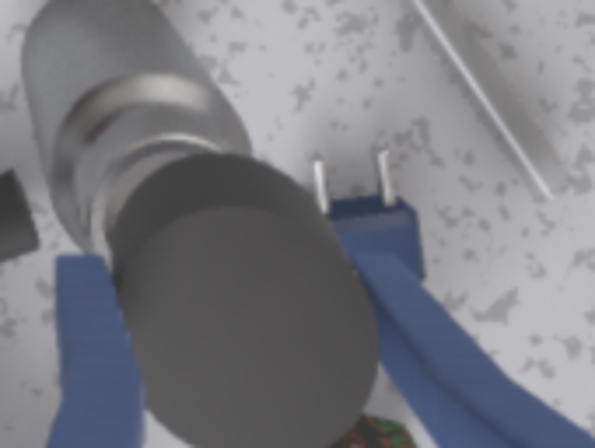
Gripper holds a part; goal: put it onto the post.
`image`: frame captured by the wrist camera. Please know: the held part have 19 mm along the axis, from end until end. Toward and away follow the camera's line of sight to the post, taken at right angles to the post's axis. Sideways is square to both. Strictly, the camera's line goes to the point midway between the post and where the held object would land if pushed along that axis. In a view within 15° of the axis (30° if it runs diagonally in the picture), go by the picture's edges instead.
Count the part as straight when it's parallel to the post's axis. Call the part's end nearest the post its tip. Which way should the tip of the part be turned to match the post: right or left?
Left
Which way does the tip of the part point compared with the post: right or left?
Right
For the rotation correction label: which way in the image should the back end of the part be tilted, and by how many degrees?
Right, 7°
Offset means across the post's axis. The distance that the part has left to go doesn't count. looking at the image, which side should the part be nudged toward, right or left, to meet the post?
left
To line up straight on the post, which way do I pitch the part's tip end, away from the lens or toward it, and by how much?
Toward the lens, 5°
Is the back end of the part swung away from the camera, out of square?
No
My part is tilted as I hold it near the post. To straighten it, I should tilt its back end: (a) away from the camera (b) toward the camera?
a
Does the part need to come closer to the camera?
No.
